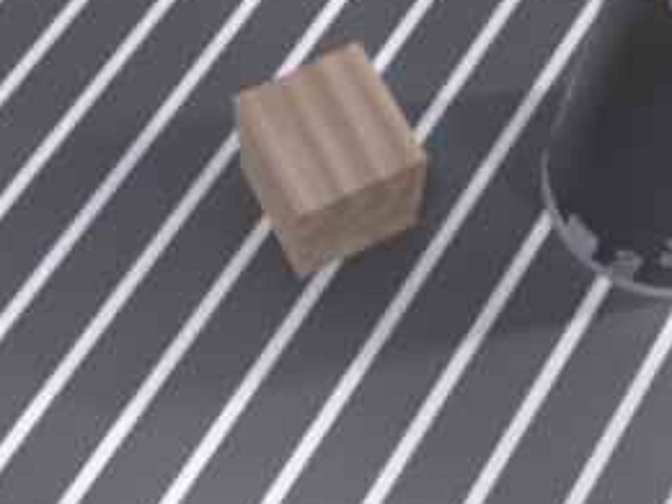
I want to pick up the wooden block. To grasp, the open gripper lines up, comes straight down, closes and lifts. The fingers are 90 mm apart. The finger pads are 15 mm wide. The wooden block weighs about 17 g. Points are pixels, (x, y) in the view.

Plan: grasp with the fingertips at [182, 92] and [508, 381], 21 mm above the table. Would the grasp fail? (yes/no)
no
